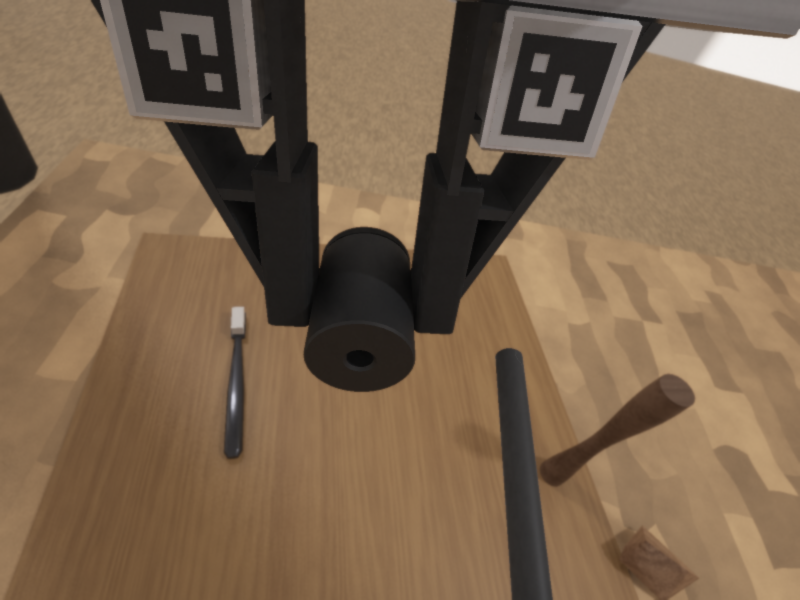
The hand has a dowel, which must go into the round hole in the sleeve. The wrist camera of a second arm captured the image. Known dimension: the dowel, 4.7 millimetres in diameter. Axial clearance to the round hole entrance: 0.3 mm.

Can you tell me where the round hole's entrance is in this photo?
(359, 361)
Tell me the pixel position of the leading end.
(508, 354)
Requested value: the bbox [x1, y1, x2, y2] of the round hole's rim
[346, 352, 373, 369]
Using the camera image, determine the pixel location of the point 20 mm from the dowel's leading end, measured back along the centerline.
(519, 467)
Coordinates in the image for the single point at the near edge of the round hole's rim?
(357, 352)
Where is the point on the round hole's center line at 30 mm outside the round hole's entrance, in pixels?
(347, 548)
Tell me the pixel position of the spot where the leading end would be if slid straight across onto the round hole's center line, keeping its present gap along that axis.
(359, 362)
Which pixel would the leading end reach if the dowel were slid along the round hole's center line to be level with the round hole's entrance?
(508, 353)
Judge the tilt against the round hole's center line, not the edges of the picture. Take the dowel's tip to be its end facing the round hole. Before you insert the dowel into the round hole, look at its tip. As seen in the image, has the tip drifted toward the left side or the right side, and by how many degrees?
The right side, 7.1 degrees
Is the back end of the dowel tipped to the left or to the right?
left
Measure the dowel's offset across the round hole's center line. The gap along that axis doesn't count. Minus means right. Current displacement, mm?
-26.3 mm
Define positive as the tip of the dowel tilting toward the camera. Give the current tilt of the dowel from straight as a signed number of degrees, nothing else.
2.0
